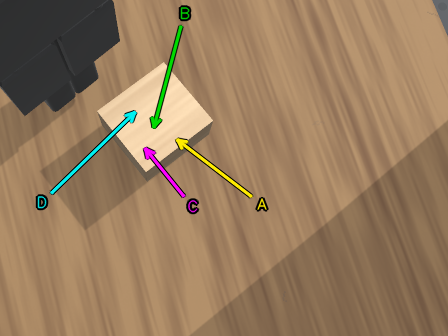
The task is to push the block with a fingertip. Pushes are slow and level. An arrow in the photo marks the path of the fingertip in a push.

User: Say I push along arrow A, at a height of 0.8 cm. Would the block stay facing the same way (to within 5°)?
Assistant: Yes
